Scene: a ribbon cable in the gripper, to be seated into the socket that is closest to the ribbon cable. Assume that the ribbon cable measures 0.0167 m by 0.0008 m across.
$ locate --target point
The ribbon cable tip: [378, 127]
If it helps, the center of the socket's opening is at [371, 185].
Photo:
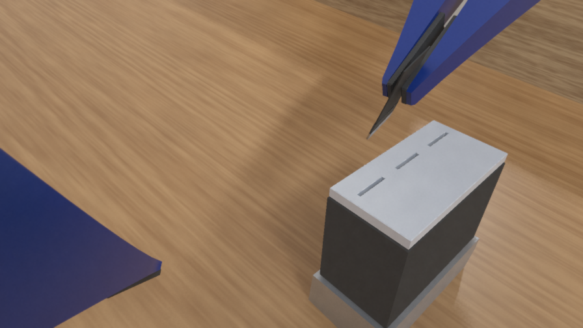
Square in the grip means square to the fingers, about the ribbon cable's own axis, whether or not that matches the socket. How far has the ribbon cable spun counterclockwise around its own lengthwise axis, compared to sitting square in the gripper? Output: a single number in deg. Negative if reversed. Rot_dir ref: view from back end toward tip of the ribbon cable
-2
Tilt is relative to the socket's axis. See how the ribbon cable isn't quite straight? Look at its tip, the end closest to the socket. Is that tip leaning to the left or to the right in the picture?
Left
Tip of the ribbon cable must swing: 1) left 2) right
2
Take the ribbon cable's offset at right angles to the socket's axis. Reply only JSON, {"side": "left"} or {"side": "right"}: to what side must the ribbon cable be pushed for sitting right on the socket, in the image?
{"side": "right"}
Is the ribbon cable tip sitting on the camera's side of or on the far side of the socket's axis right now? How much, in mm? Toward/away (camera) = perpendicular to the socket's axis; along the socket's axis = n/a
Far side, 4.4 mm
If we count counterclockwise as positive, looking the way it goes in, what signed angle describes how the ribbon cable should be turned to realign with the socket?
-8°
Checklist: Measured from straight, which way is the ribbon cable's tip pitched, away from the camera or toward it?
The tip is pitched 20° away from the camera.
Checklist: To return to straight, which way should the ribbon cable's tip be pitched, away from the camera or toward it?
The tip should be pitched 20° toward the camera.
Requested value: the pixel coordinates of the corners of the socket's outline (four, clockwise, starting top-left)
[357, 193], [382, 176], [385, 178], [360, 196]
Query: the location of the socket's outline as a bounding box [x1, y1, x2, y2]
[357, 176, 385, 196]
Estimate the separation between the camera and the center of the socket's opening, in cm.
18.5 cm
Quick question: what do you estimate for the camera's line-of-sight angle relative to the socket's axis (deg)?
50°
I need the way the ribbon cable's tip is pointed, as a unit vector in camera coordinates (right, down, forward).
[-0.15, 0.49, 0.86]
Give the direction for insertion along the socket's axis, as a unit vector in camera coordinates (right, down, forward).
[-0.02, 0.79, 0.61]
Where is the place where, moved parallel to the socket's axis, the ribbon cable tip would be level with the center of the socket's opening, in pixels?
[369, 179]
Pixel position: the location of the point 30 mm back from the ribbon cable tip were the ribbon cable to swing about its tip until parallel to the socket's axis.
[390, 57]
